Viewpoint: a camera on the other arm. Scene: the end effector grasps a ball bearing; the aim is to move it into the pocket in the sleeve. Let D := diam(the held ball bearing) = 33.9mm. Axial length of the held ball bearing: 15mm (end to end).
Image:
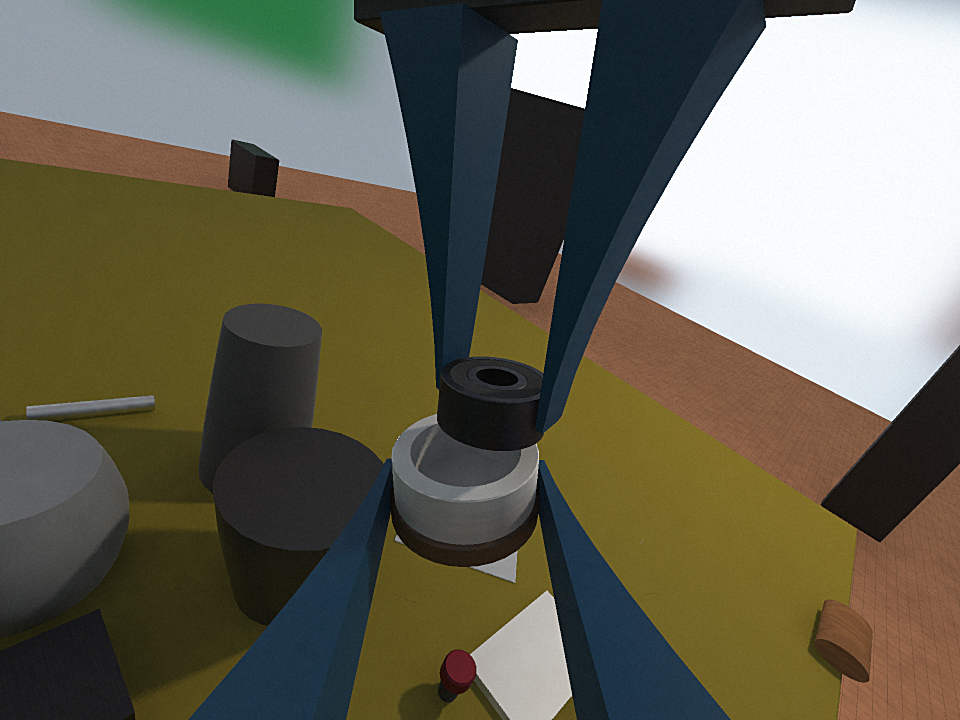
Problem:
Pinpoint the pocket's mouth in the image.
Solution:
(465, 449)
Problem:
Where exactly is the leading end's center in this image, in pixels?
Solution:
(490, 420)
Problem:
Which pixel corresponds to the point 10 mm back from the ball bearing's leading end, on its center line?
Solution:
(494, 392)
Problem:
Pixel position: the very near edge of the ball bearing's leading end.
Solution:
(492, 450)
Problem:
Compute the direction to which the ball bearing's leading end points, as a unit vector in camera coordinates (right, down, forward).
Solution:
[-0.12, 0.93, 0.36]
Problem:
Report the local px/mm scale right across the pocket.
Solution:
3.2
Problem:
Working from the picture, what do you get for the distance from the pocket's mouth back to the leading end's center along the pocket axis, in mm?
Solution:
8.3
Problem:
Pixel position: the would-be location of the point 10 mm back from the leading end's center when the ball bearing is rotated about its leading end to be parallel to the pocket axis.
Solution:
(491, 393)
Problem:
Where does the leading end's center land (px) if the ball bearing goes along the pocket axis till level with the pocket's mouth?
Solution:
(489, 442)
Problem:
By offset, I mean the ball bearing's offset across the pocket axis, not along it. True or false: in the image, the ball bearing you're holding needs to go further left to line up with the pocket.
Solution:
True
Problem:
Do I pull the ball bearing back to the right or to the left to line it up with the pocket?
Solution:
left
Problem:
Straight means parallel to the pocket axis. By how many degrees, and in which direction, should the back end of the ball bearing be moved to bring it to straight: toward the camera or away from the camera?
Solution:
5°, toward the camera
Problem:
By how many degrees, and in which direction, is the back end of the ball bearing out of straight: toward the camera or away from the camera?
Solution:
5°, away from the camera
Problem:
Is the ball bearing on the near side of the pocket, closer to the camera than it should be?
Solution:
No
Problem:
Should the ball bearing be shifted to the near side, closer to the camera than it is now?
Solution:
Yes
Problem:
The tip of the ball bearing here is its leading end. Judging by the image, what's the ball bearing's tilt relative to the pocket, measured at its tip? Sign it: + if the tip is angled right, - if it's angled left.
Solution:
-5°
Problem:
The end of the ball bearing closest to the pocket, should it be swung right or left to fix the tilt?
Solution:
It should be swung right.
